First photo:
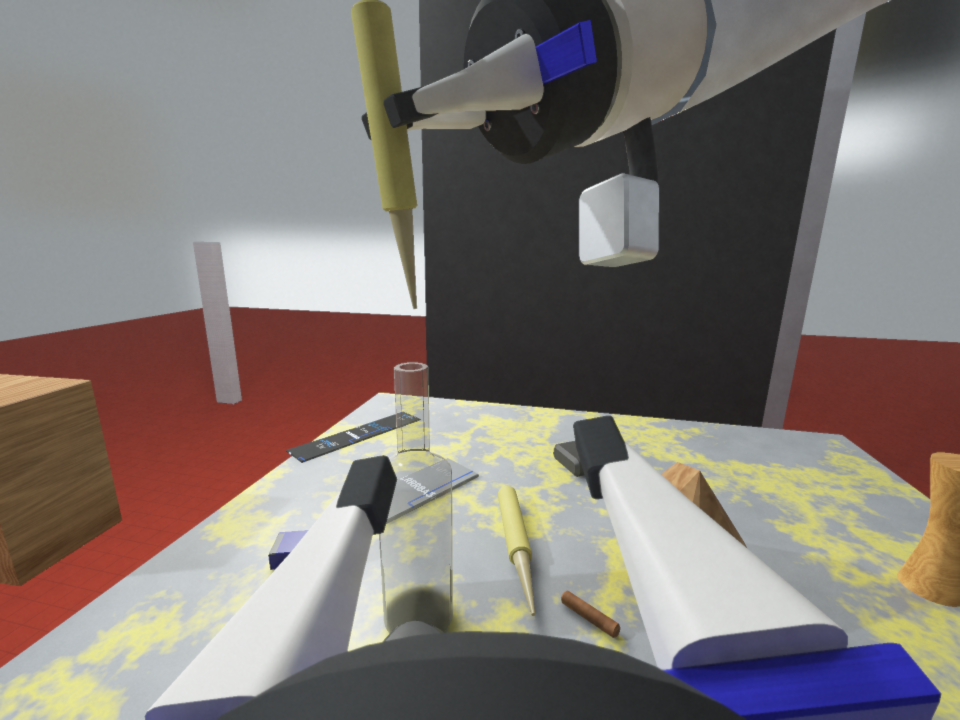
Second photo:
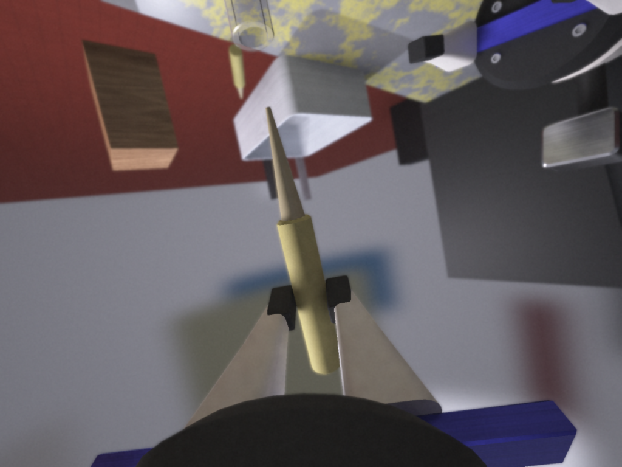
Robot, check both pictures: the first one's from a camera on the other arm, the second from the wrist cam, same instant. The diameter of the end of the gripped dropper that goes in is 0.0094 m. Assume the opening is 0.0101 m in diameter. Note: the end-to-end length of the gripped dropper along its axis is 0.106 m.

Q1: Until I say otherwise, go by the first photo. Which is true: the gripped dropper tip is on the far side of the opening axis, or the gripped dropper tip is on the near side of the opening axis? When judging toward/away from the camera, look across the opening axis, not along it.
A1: far side
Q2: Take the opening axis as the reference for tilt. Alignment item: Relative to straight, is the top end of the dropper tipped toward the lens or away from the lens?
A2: The top end is tipped 3° toward the lens.
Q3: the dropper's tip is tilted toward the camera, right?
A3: no
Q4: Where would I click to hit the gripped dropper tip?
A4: (415, 308)
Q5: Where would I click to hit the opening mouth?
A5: (411, 366)
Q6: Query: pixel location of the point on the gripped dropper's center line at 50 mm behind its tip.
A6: (396, 182)
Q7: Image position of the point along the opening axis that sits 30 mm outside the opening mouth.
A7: (409, 297)
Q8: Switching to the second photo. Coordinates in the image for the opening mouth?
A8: (253, 37)
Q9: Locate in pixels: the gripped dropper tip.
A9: (267, 107)
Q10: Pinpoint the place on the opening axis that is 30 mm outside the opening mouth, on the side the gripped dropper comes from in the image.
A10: (271, 124)
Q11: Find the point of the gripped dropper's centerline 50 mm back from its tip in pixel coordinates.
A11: (299, 242)
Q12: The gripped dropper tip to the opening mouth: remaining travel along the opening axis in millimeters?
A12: 25 mm
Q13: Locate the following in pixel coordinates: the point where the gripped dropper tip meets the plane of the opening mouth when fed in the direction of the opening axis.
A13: (252, 32)
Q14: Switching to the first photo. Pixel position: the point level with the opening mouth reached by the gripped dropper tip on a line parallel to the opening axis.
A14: (416, 366)
